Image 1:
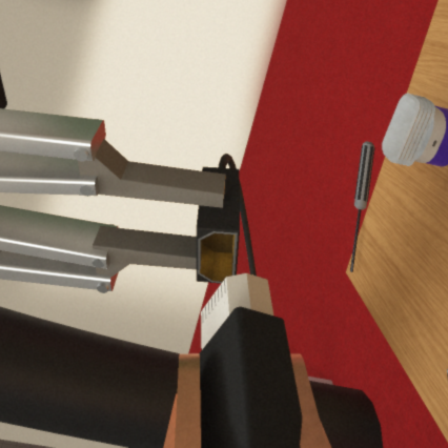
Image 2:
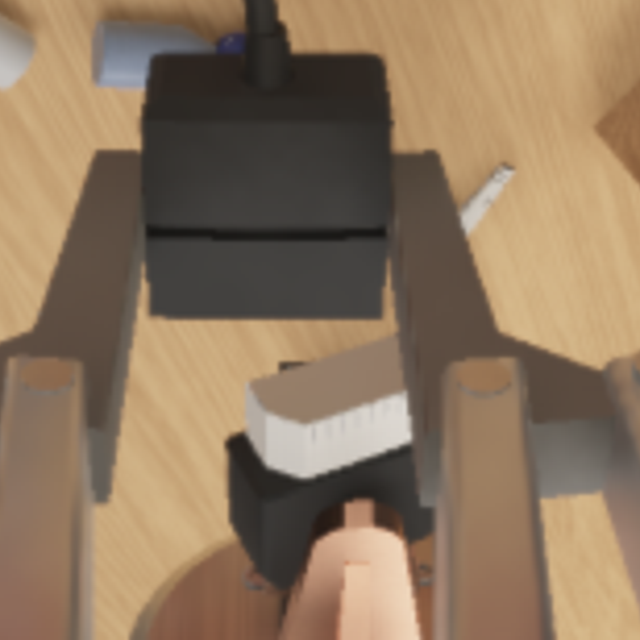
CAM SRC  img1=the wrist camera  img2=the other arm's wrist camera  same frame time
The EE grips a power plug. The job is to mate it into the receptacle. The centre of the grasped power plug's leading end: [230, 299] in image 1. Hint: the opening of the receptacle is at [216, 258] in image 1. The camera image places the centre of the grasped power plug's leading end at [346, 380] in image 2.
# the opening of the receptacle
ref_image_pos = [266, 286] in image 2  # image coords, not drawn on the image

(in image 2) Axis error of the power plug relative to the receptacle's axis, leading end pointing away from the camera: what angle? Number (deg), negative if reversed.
-5

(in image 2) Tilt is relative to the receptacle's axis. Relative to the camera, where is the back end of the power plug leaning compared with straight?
Away from the camera

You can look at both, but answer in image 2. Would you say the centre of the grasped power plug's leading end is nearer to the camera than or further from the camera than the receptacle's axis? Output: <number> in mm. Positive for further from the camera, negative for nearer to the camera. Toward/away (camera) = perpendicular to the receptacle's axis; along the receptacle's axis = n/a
4.7

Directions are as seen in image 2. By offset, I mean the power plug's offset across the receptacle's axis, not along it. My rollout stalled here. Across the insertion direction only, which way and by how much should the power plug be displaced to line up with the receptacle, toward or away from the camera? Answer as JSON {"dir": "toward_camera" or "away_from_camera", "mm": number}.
{"dir": "toward_camera", "mm": 4.7}

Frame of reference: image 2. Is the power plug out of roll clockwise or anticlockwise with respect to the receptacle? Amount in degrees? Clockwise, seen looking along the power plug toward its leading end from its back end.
clockwise, 24 degrees

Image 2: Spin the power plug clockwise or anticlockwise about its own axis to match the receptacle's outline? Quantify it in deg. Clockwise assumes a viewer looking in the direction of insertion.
anticlockwise, 24 degrees

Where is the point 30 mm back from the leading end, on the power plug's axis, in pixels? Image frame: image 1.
[241, 433]

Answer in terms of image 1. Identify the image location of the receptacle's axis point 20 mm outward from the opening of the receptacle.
[213, 318]

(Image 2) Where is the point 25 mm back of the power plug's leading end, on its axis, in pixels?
[341, 490]

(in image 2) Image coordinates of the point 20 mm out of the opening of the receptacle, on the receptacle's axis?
[265, 401]

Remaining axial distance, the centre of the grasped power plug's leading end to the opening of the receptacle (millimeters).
20.3 mm

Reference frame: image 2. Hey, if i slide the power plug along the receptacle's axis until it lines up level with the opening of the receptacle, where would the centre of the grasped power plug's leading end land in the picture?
[351, 264]

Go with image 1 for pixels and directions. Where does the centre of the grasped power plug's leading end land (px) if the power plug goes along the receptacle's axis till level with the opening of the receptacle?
[231, 237]

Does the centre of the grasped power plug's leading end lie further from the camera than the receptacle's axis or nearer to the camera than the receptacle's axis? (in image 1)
nearer

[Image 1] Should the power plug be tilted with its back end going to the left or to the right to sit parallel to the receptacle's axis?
left
